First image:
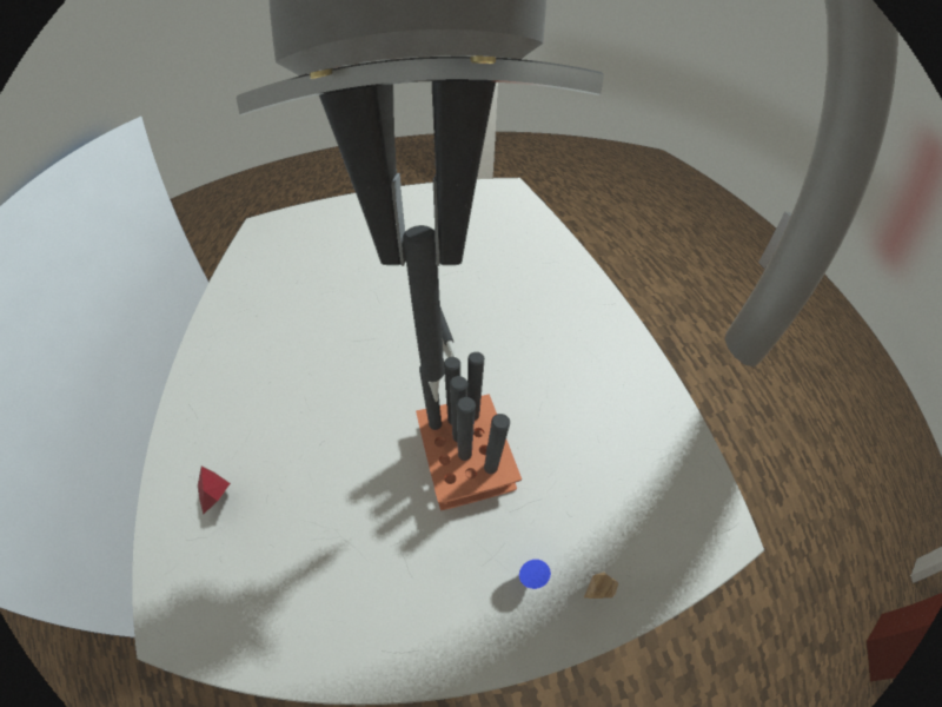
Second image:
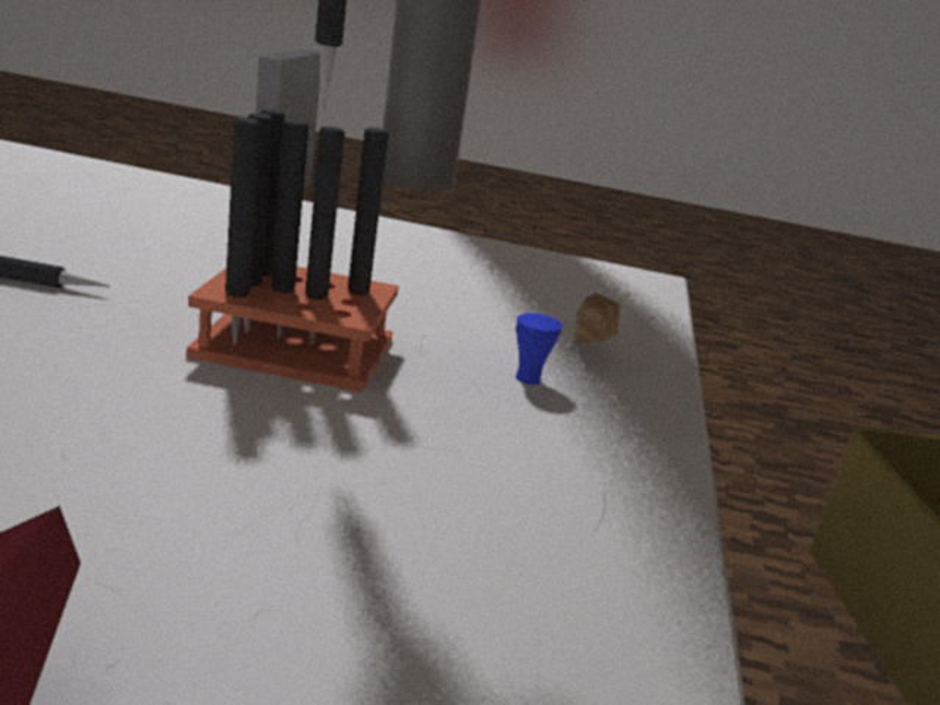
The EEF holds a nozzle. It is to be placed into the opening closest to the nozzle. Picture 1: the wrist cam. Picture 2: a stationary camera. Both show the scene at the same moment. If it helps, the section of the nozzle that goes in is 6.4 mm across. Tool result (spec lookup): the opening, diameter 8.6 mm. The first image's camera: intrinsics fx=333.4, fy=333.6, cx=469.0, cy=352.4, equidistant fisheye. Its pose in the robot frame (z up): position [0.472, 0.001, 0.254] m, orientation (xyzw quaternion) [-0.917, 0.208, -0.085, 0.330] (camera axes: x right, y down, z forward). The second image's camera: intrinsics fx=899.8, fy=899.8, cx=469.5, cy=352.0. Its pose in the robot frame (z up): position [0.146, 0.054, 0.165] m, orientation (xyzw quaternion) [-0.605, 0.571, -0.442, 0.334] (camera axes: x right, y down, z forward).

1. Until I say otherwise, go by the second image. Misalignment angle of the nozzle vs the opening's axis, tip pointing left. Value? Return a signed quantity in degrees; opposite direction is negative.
0
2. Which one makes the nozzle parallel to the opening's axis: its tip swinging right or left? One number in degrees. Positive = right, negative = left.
0
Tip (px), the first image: [436, 400]
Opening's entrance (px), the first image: [445, 459]
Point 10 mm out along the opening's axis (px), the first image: [444, 454]
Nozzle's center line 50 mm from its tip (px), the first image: [428, 332]
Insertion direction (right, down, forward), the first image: [-0.02, 0.64, 0.77]
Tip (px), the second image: [322, 107]
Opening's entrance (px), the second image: [306, 307]
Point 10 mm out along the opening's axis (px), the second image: [308, 284]
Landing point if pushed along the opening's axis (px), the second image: [305, 307]
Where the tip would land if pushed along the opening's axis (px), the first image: [443, 459]
